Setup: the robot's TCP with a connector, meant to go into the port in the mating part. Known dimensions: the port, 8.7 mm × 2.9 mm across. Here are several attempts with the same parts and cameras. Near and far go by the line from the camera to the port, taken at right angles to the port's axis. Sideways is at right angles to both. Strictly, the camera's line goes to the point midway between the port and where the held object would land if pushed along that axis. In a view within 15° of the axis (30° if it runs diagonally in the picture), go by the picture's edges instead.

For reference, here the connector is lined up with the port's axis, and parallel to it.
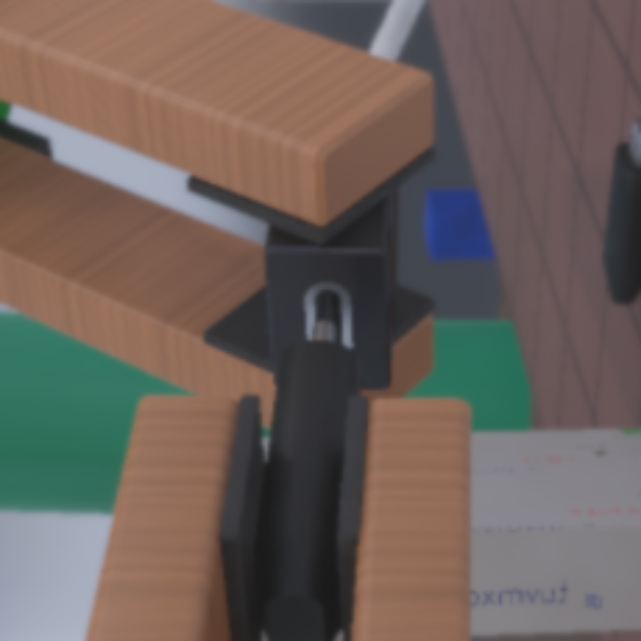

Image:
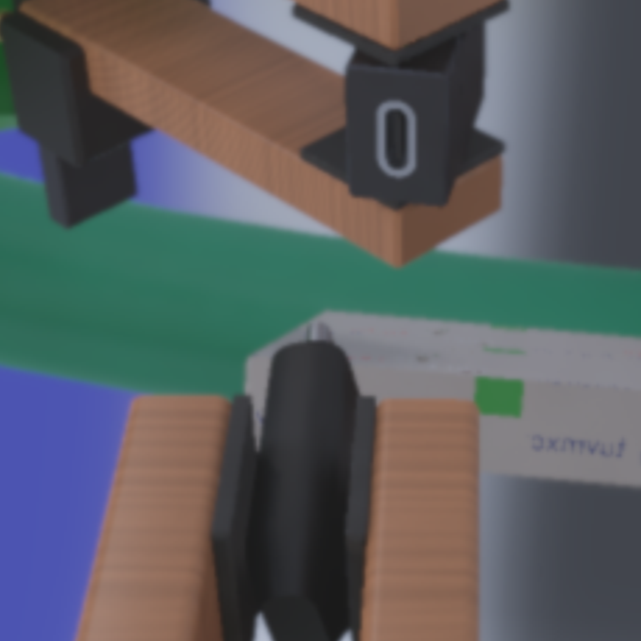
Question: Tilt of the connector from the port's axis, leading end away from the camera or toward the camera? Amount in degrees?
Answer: away, 4°
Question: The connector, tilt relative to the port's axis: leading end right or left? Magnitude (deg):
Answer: left, 9°
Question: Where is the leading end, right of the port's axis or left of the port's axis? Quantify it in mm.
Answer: right, 1.6 mm
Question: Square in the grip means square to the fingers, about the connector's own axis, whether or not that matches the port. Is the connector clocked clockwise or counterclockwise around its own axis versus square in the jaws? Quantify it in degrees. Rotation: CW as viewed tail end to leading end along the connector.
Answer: counterclockwise, 13°

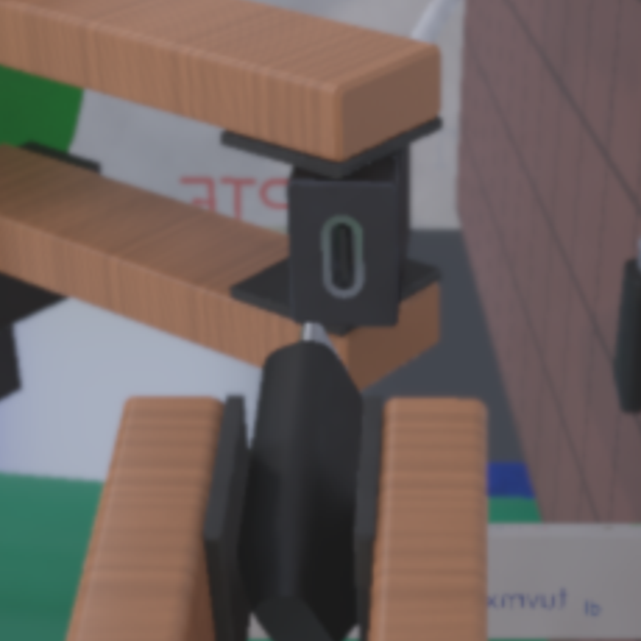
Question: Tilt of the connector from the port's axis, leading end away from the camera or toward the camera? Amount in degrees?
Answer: toward, 9°
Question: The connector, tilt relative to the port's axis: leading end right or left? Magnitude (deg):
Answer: left, 4°
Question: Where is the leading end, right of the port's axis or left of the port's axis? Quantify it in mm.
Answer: right, 0.2 mm
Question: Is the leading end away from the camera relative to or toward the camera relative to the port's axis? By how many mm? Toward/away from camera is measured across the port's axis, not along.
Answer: toward, 1.5 mm
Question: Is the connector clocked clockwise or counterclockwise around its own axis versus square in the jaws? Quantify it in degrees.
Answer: counterclockwise, 24°

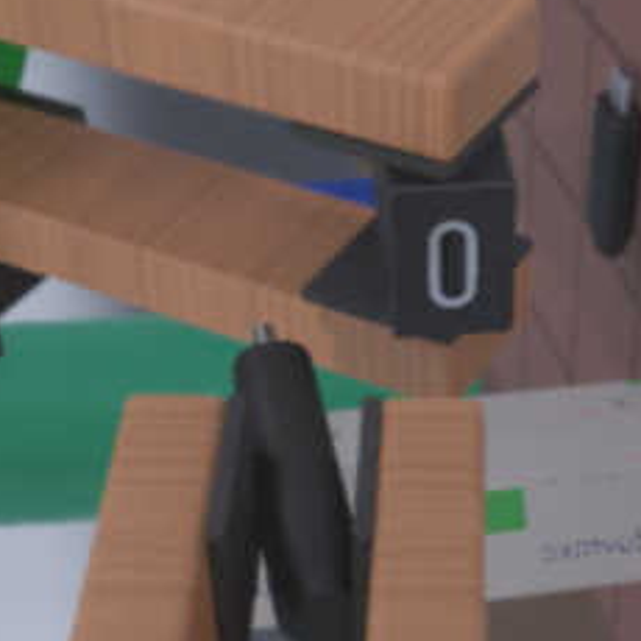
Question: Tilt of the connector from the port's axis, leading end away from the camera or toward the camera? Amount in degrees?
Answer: 0°
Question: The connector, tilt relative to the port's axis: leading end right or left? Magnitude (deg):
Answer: left, 7°
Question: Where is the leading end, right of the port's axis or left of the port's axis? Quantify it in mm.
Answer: left, 20.2 mm
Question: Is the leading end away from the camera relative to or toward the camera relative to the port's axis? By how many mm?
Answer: away, 7.9 mm
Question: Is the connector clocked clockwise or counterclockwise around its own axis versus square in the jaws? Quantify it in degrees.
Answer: 0°
